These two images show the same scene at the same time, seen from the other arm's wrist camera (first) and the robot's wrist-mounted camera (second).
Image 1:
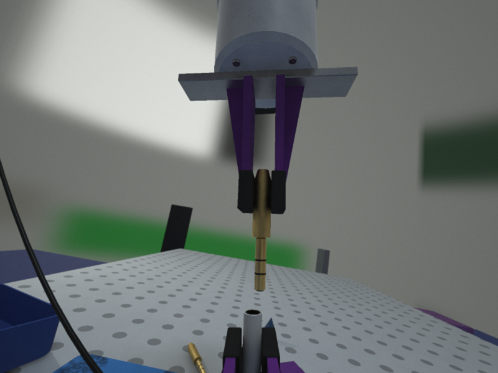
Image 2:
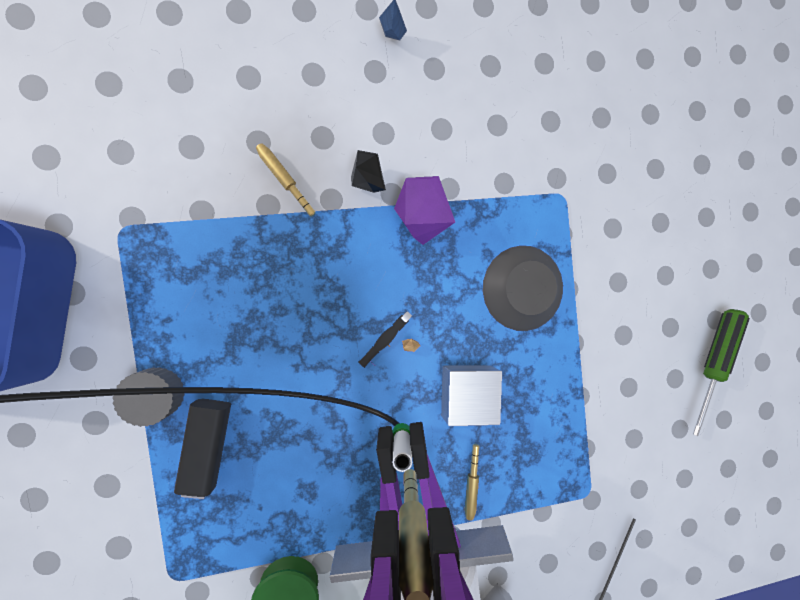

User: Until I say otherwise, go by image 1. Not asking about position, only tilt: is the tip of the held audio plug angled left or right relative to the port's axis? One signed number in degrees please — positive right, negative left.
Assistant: -0.2

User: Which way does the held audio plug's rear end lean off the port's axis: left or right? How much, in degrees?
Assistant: Right, 0.2°

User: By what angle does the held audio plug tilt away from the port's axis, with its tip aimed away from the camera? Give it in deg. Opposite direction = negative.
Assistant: 2.1

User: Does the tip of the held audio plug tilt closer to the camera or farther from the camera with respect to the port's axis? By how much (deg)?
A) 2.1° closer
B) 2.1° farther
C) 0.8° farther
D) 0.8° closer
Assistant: B

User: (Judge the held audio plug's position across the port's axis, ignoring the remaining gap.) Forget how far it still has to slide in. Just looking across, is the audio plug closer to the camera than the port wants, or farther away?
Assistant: closer

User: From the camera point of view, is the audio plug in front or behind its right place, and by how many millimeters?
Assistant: In front, 1 mm
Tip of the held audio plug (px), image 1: [259, 290]
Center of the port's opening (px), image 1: [252, 312]
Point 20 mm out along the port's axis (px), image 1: [254, 275]
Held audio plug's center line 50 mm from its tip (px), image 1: [262, 203]
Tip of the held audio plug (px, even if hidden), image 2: [409, 474]
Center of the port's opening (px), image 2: [402, 462]
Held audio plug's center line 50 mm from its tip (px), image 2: [414, 549]
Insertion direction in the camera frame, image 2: [-0.01, -0.04, 1.00]
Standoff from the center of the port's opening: 12 mm
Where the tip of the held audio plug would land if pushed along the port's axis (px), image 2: [409, 463]
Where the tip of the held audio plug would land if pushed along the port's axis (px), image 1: [259, 313]

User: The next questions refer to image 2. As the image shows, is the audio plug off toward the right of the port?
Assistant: Yes
